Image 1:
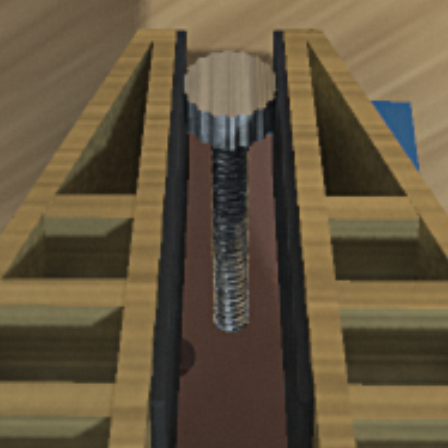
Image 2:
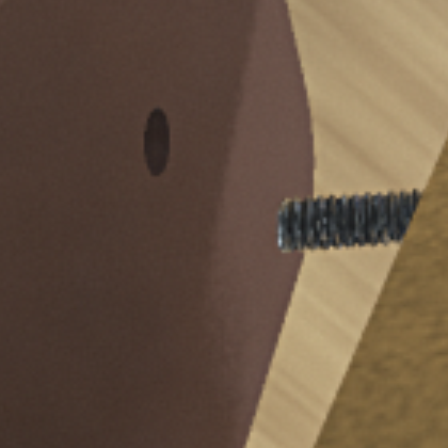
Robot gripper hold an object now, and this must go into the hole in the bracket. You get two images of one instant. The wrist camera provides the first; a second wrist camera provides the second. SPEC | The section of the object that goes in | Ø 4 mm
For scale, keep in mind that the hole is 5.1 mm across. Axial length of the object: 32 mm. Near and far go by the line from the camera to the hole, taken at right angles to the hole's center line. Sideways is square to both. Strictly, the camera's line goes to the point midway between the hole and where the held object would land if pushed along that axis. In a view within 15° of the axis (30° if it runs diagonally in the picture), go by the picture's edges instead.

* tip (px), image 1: [231, 318]
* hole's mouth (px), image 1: [173, 357]
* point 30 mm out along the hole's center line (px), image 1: [155, 150]
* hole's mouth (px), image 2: [157, 141]
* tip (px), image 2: [282, 225]
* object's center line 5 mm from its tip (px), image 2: [346, 220]
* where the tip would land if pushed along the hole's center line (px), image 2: [170, 237]
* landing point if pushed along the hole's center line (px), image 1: [234, 376]

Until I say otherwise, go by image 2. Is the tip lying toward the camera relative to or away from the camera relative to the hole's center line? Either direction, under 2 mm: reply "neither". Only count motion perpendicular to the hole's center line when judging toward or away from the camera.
away

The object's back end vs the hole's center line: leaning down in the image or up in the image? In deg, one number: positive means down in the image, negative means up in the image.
2

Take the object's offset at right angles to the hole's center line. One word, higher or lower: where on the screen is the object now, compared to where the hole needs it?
lower

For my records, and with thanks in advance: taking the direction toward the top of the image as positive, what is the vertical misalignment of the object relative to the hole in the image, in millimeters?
-7.0 mm
